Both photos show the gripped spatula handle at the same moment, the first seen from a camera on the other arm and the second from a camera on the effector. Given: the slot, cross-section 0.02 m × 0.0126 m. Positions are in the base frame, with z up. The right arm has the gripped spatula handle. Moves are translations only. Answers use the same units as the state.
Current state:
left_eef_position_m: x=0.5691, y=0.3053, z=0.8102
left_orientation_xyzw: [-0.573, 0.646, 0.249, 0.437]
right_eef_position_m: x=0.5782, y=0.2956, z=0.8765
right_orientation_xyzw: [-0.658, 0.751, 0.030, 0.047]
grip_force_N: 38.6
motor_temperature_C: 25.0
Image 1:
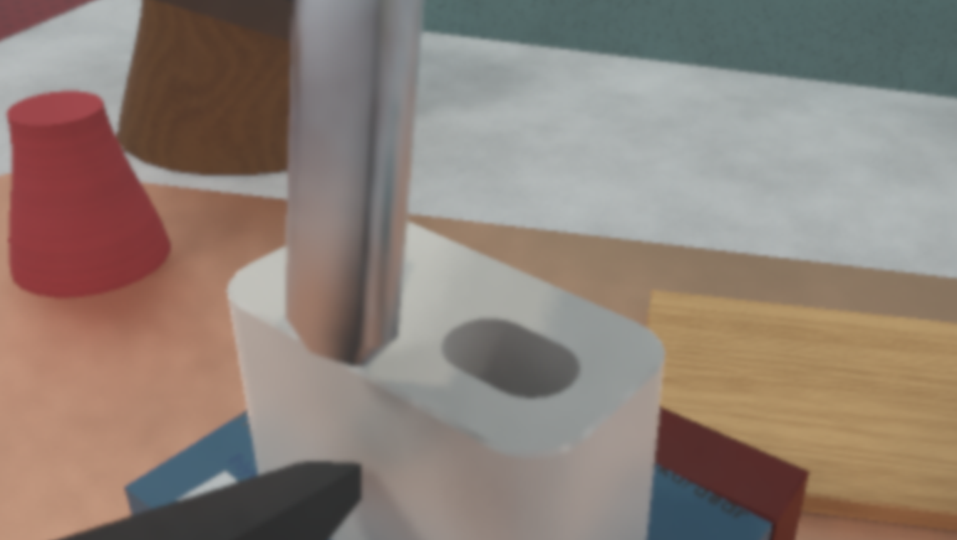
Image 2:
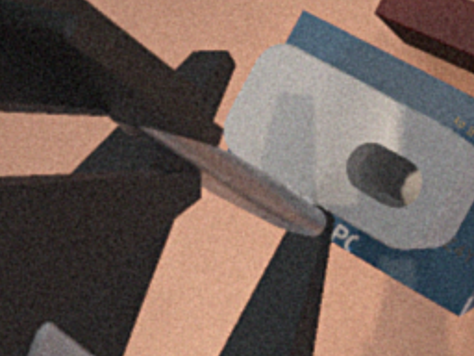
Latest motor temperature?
25.0 C
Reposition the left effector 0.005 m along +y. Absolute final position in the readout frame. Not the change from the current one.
x=0.5691, y=0.3103, z=0.8102
